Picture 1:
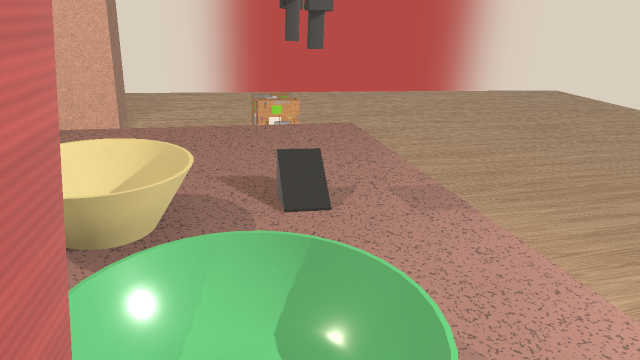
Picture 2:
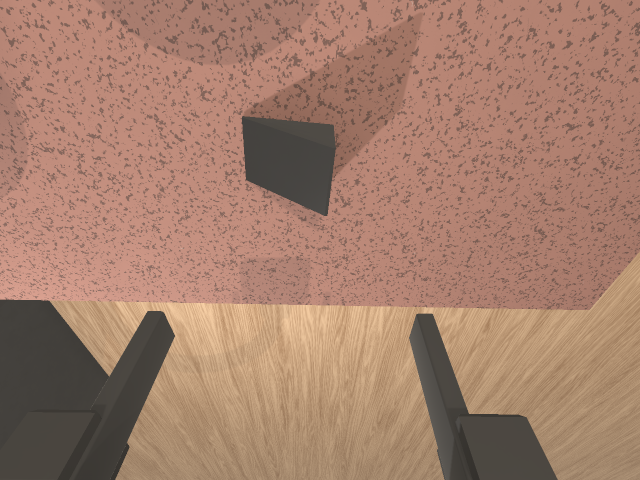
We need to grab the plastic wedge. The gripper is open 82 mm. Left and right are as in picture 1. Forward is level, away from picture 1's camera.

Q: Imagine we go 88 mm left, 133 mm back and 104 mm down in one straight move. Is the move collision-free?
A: No.
